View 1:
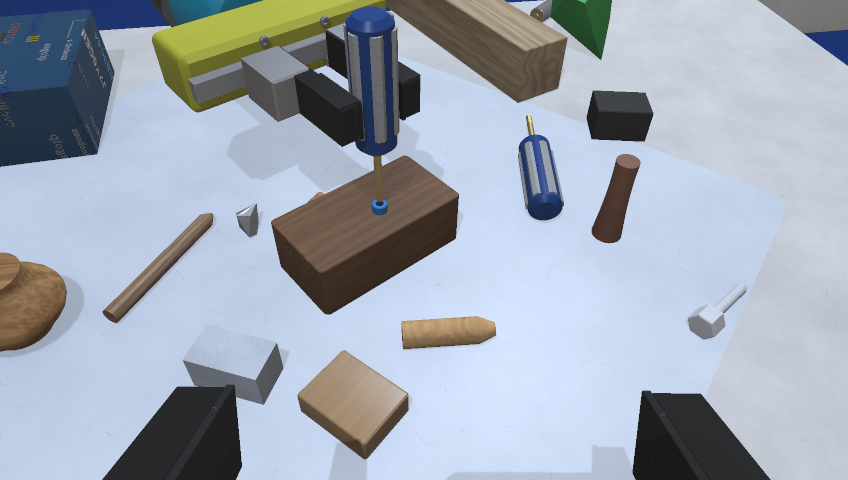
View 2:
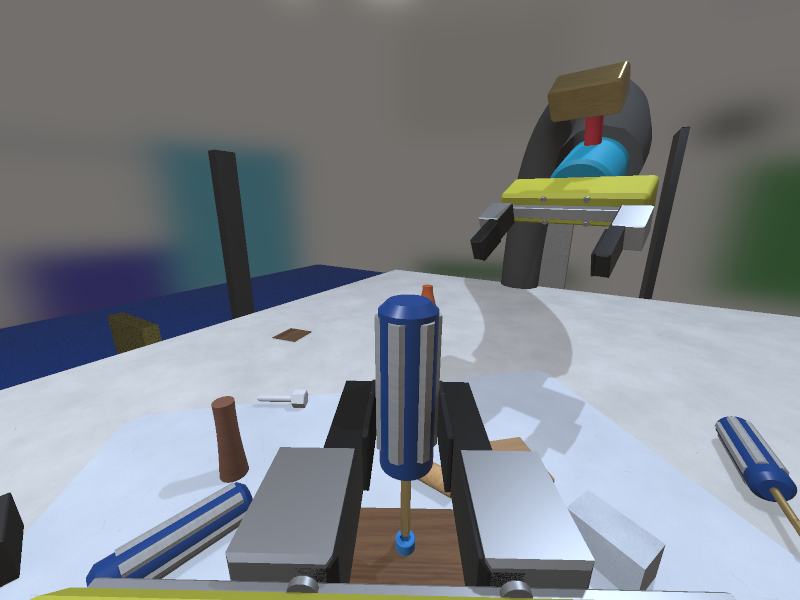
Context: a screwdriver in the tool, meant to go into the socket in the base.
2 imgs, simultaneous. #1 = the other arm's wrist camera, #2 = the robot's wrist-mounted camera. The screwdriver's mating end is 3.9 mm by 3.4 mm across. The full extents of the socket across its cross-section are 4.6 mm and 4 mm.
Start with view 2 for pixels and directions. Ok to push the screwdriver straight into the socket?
Yes. It's lined up and straight, so slide it straight in.
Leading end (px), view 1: [379, 199]
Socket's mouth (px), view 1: [379, 203]
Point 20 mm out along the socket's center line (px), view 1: [378, 172]
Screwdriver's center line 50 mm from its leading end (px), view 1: [375, 115]
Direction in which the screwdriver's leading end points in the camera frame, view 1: [-0.01, 0.71, 0.70]
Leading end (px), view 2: [405, 532]
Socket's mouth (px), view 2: [405, 537]
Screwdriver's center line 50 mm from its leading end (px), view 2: [406, 425]
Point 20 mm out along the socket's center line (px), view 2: [405, 497]
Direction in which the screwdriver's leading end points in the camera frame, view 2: [-0.01, 0.96, 0.28]
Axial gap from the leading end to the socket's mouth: 2.3 mm
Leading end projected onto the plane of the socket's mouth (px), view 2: [405, 537]
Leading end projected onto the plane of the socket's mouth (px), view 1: [379, 203]
